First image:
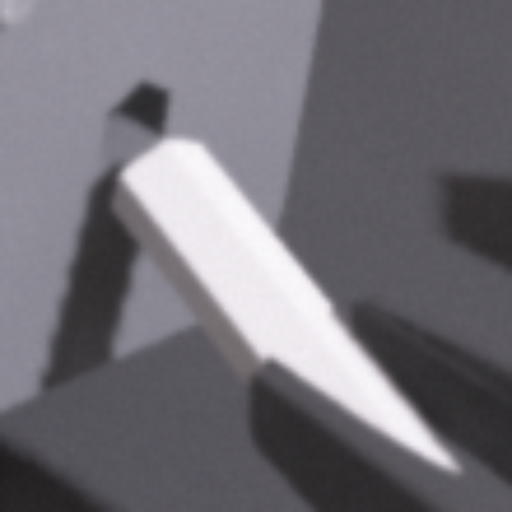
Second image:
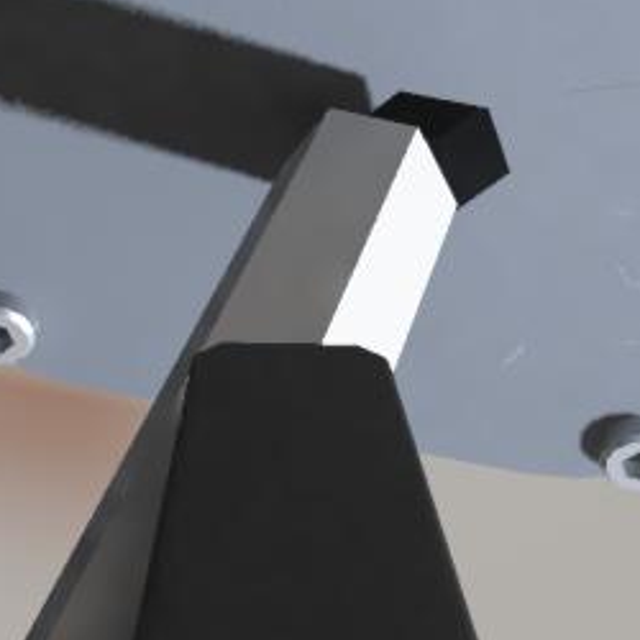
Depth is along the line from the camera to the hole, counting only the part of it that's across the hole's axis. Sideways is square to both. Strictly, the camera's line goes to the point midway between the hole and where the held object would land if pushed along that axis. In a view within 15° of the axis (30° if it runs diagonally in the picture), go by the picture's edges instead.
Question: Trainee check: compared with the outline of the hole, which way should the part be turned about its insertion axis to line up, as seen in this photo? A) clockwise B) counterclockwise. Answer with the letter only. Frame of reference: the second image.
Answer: A

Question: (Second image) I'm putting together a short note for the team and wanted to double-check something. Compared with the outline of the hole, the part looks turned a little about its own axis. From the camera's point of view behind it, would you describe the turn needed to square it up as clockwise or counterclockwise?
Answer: Clockwise

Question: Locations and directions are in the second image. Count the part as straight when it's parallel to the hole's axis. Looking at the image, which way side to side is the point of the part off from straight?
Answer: Right

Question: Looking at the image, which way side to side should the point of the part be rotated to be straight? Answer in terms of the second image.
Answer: Left

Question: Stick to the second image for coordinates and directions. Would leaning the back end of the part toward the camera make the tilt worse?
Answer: Yes

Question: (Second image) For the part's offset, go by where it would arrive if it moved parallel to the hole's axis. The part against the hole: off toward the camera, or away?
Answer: toward the camera

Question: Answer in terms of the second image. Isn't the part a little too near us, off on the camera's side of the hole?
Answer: Yes

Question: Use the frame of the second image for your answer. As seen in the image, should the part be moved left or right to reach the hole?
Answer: Right
